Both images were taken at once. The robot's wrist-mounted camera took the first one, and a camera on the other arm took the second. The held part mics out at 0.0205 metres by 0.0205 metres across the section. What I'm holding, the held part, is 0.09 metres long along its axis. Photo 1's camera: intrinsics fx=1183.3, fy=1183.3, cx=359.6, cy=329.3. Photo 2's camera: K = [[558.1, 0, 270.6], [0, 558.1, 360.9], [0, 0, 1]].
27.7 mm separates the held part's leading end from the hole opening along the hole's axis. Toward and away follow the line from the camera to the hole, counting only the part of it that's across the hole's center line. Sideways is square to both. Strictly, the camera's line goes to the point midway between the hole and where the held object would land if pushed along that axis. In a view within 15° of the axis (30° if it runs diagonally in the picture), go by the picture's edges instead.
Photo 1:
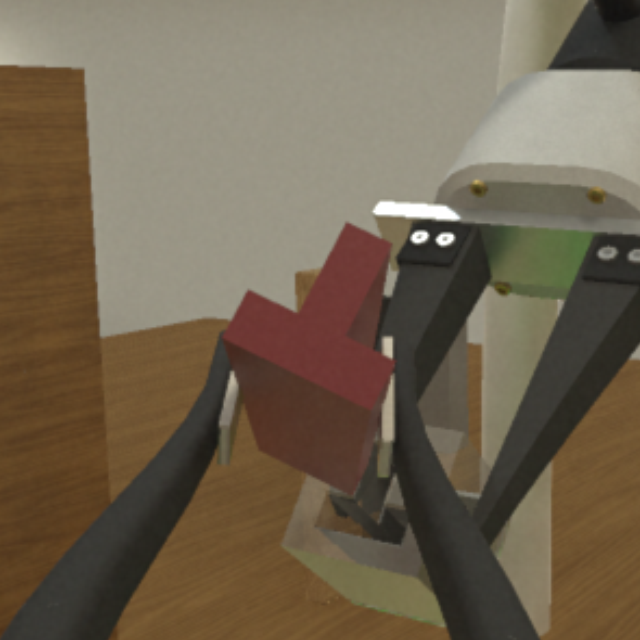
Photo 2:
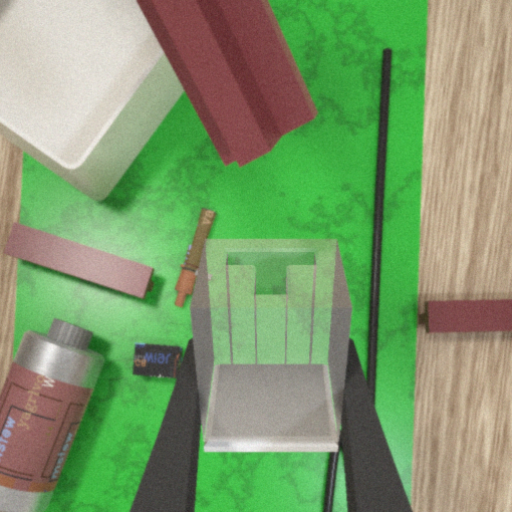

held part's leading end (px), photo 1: (328, 427)
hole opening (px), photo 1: (371, 489)
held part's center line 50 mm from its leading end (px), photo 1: (330, 372)
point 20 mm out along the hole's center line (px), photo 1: (335, 451)
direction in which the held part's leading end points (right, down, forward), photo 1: [-0.03, 0.25, 0.97]
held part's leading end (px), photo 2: (265, 147)
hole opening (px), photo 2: (271, 269)
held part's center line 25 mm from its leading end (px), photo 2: (198, 13)
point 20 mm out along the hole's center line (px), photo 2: (271, 182)
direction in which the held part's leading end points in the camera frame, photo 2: [0.46, 0.78, 0.41]
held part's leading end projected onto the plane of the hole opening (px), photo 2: (266, 274)
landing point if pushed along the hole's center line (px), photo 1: (379, 481)

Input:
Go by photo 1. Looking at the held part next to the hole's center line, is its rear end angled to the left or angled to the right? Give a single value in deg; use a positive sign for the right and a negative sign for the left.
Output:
7

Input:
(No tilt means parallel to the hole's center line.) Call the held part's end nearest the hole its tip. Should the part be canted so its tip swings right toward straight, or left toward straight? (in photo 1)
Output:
Right

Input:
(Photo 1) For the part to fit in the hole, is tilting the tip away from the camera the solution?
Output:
No

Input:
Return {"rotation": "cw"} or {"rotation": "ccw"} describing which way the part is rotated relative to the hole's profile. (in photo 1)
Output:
{"rotation": "cw"}

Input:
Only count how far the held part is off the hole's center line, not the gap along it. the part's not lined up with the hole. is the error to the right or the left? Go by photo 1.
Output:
to the right

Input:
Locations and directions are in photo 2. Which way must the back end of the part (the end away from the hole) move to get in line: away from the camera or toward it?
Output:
Toward it

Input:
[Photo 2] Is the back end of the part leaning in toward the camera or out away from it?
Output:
away
